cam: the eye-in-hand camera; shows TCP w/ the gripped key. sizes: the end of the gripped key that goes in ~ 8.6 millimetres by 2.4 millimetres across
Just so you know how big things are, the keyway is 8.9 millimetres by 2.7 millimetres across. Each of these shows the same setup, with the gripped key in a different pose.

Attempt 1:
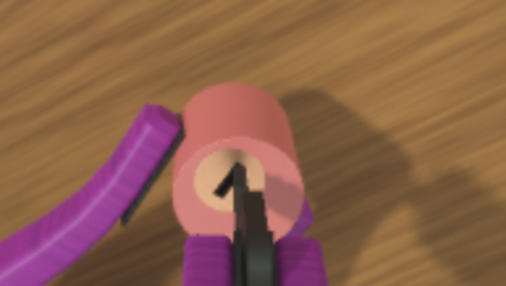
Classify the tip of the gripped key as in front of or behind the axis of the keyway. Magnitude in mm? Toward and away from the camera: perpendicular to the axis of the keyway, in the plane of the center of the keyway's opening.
In front, 2.8 mm
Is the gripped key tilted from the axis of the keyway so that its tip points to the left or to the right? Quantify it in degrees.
0°
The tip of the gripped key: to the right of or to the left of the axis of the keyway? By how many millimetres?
Right, 2.0 mm
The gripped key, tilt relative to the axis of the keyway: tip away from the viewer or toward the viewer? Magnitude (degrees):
0°
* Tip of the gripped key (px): (238, 172)
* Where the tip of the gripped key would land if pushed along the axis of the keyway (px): (238, 167)
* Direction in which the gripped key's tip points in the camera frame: [-0.02, -0.44, 0.90]
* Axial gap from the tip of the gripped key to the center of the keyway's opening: 2.3 mm

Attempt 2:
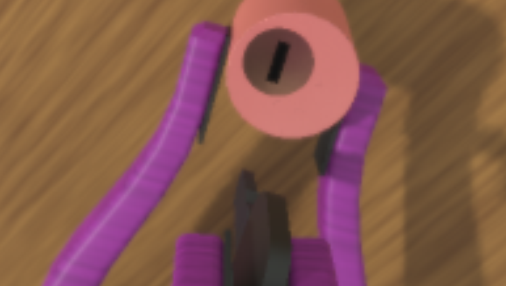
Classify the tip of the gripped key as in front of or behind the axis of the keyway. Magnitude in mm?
Behind, 20.1 mm
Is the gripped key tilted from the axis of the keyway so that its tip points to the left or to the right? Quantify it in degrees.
Left, 3°
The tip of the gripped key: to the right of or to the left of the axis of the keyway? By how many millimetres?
Left, 6.3 mm
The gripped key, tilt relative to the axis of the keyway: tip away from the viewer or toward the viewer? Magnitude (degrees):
Toward, 1°
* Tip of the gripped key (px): (245, 175)
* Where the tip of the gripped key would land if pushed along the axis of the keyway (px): (246, 151)
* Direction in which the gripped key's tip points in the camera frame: [0.01, -0.43, 0.90]
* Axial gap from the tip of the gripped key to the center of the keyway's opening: 11.7 mm

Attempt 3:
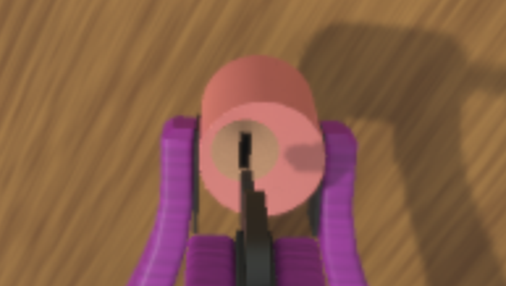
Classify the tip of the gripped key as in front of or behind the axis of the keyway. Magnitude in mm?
0.0 mm
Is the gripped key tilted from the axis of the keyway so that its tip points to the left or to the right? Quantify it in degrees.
0°
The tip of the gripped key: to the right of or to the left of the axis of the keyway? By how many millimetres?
0.0 mm
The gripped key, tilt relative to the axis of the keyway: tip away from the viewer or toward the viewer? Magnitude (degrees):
0°
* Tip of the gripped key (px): (246, 175)
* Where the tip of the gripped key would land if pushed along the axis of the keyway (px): (245, 150)
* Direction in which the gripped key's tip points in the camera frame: [0.01, -0.43, 0.90]
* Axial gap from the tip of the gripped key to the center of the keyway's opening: 11.9 mm

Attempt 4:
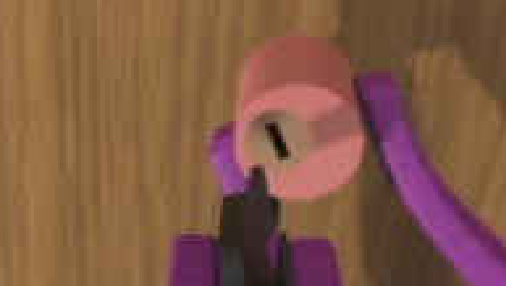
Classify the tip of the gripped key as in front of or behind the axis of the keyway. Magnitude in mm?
Behind, 1.6 mm
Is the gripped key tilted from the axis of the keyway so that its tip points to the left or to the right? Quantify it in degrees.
0°
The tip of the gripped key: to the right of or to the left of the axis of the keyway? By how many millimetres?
Left, 3.9 mm
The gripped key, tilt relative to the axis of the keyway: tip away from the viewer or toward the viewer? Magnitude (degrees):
0°
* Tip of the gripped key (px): (258, 171)
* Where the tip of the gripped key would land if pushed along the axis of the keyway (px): (259, 147)
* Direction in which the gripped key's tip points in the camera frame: [0.06, -0.45, 0.89]
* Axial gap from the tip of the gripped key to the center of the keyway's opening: 10.5 mm
